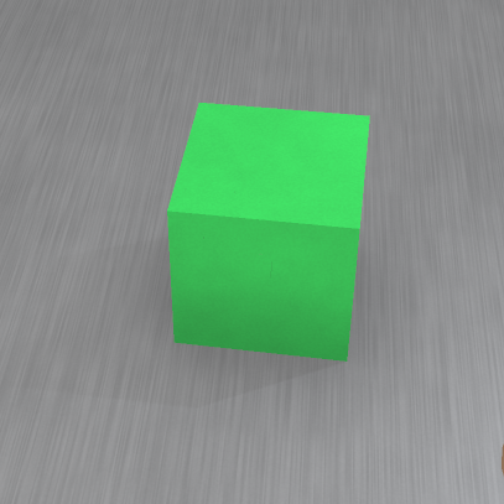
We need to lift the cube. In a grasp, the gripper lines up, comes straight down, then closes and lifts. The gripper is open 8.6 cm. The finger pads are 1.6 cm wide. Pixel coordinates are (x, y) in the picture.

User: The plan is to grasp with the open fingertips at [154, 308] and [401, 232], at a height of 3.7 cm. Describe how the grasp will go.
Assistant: It slips out as the fingers close.
